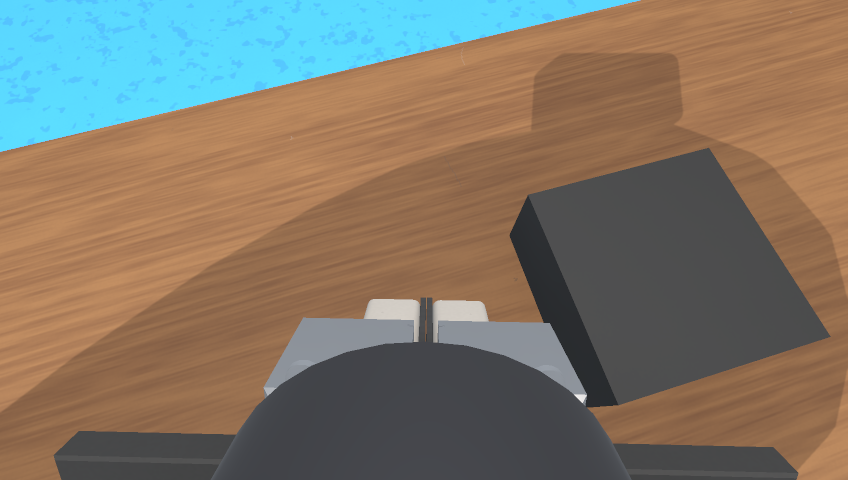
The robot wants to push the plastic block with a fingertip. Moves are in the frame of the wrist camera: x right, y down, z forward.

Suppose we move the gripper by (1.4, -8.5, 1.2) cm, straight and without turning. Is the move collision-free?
Yes

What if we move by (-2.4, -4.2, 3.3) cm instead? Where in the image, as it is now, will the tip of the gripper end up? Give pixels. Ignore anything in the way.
(355, 191)

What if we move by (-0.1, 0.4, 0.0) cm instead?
(422, 351)

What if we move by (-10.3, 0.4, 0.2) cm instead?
(39, 348)
